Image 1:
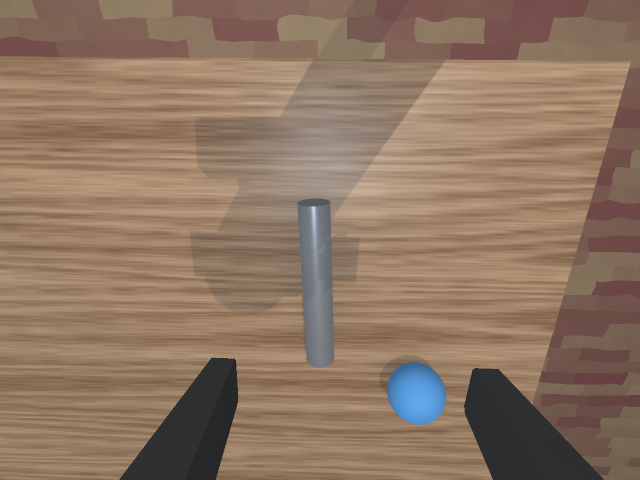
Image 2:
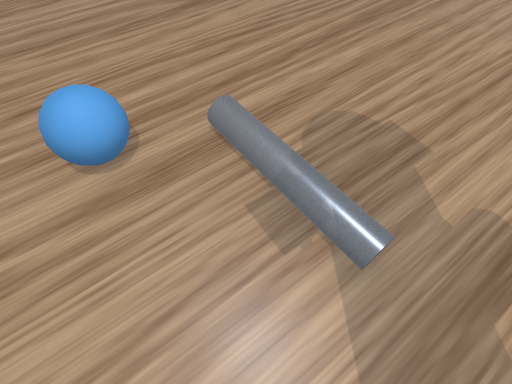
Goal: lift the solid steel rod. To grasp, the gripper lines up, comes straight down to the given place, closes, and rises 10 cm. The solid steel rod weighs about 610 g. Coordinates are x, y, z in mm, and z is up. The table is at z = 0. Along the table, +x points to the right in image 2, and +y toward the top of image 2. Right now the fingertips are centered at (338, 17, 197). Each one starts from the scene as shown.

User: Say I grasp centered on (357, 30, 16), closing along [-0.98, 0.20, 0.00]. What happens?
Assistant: A finger hits the solid steel rod on the way in.

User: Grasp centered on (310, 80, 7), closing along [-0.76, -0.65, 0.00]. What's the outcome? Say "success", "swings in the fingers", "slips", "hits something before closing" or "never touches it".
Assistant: success

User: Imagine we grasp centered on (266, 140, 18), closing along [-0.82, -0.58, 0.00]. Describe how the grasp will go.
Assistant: It slips out of the fingers as they lift.

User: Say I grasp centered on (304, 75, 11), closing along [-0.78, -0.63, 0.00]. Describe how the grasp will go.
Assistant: It's held firmly, and lifts cleanly.

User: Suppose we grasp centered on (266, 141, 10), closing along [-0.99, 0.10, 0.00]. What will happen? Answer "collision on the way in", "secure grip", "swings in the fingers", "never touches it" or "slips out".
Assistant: slips out

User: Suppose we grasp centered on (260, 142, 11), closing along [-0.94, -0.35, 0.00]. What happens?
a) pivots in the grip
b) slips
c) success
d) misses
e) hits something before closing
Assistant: b
